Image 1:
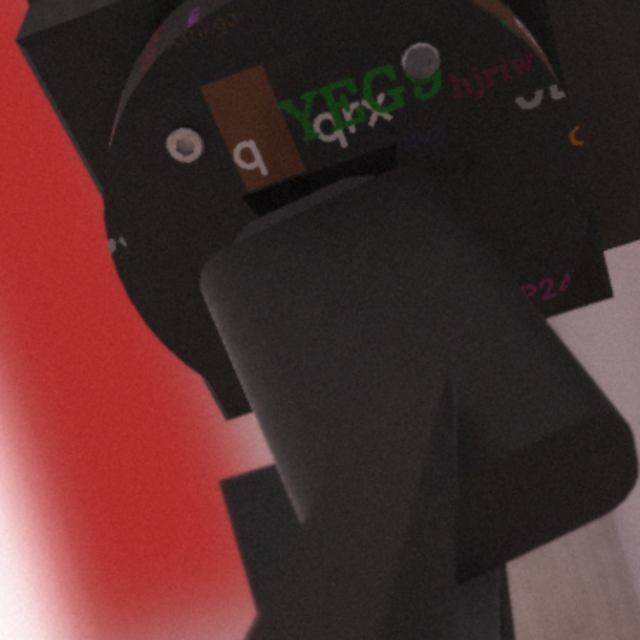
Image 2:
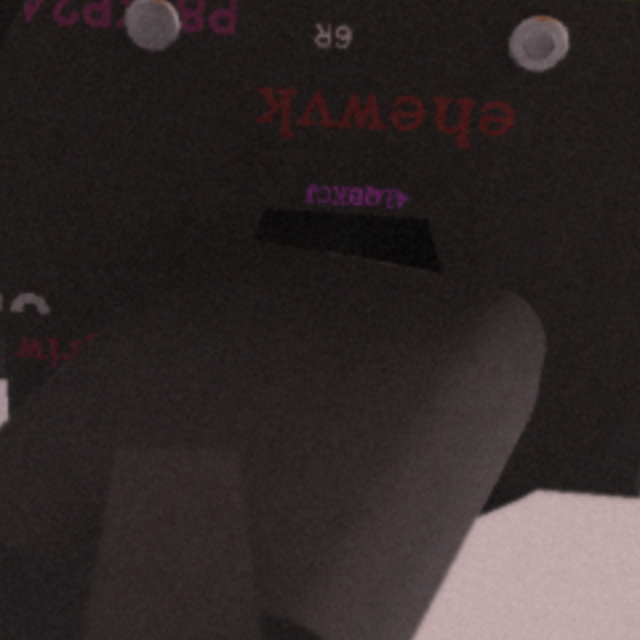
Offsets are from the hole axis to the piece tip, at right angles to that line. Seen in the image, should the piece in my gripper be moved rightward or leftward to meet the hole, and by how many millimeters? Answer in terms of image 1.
Rightward, 3 mm

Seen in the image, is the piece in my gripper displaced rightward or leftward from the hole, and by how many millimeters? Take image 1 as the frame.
Leftward, 3 mm

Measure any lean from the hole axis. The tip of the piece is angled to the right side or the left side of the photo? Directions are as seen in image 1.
It is angled to the left side.

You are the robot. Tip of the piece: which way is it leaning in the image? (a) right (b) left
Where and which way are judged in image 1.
b
